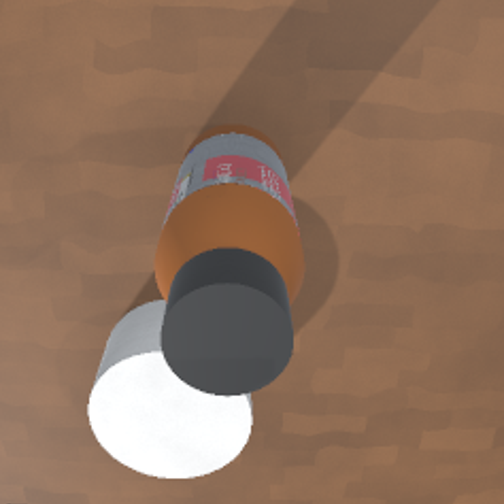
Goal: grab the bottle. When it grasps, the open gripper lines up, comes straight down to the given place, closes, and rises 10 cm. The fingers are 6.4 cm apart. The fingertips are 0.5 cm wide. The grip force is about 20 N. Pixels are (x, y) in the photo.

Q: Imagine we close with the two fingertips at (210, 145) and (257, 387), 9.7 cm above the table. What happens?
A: It's held firmly, and lifts cleanly.
